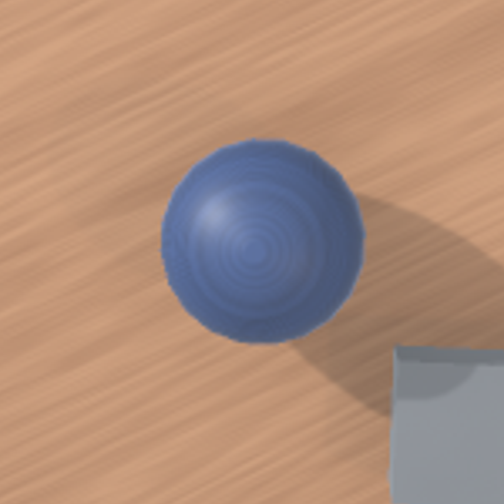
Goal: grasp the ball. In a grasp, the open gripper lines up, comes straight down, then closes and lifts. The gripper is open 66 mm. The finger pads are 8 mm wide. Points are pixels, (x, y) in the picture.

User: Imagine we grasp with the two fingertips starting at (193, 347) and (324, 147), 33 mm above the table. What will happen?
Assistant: It's held firmly, and lifts cleanly.
